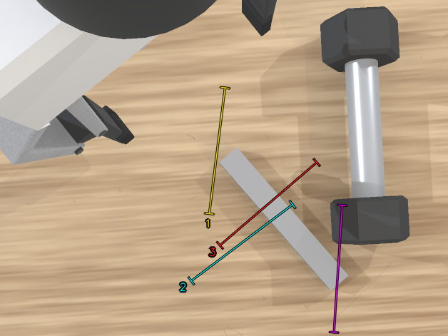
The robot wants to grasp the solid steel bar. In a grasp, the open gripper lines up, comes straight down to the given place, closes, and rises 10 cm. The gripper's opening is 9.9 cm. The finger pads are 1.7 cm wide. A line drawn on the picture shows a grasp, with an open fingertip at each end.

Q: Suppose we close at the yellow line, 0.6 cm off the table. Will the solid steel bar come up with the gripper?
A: No.
